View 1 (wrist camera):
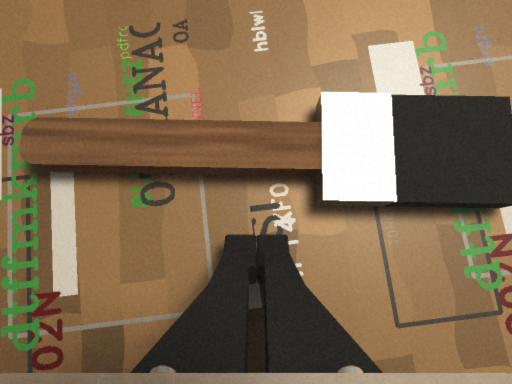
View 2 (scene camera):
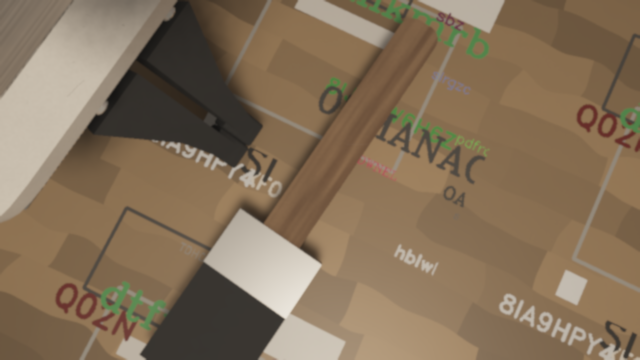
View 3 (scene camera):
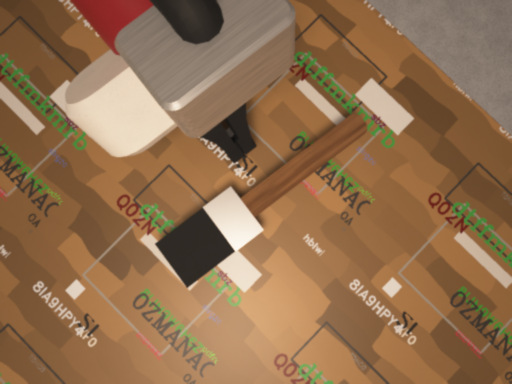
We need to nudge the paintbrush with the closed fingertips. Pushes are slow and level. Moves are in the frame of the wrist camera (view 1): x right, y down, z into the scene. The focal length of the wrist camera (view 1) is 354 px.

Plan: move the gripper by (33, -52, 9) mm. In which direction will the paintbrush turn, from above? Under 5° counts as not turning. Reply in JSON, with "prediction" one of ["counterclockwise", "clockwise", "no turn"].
{"prediction": "no turn"}

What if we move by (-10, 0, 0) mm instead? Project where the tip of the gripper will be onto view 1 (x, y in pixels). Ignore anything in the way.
(228, 243)

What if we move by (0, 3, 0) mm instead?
(256, 251)

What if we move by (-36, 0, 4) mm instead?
(159, 242)
